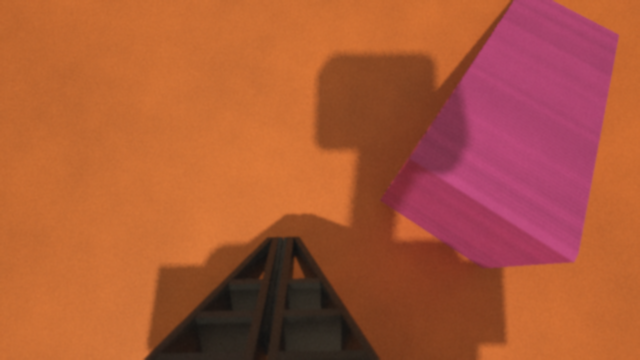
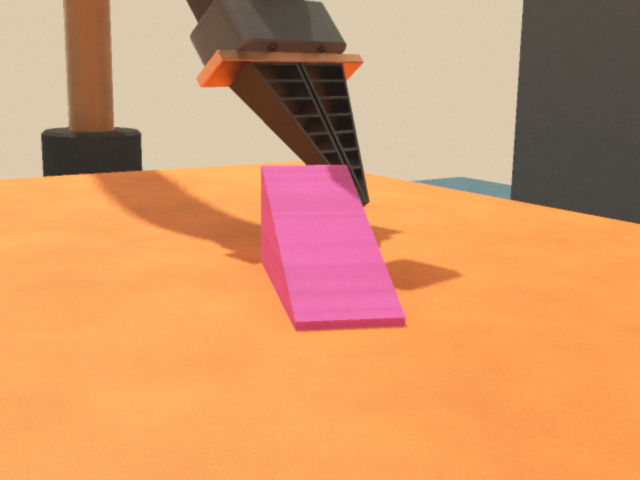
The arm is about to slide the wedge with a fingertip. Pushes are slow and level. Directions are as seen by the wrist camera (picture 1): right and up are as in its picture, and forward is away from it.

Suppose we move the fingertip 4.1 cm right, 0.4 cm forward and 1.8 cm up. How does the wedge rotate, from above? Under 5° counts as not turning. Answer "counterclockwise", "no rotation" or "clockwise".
no rotation

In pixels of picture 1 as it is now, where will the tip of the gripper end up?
(439, 177)

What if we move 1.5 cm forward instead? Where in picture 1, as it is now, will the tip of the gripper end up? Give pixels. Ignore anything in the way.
(289, 237)

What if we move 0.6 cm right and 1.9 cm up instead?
(306, 174)

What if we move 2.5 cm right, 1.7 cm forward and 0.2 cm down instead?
(371, 243)
